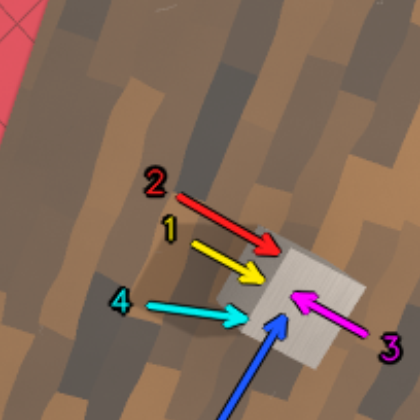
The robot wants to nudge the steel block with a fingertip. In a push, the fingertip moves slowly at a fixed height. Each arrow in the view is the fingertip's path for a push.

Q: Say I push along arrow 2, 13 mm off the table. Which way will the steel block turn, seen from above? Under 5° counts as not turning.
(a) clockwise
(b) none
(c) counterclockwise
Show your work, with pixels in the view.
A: The push goes from [180, 197] to [276, 251].
In the view, it goes mostly right.
The center of mass is at [285, 293]. Projected to the push's height, it's at [281, 289].
The push's line passes above the center of mass.
Pushing right, above the center of mass, turns it clockwise.
Answer: a
